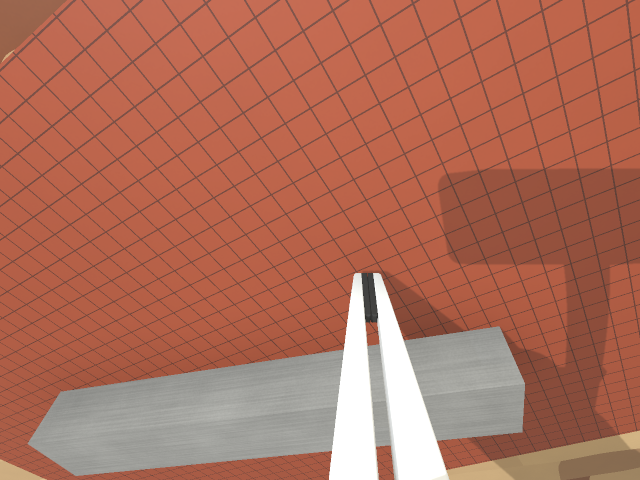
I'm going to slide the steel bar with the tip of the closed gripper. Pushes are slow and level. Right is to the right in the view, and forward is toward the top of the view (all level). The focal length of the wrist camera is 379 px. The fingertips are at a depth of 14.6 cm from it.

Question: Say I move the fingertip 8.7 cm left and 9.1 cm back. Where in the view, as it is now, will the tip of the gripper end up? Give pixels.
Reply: [191, 399]

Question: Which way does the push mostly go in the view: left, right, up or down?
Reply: left

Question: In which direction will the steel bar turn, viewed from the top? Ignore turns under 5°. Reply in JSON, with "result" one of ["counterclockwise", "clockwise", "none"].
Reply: {"result": "counterclockwise"}

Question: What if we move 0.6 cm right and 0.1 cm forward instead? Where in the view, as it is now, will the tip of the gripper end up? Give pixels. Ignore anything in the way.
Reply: [381, 274]

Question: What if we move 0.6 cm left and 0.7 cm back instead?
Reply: [351, 287]

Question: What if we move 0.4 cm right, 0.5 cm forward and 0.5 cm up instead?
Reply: [378, 275]
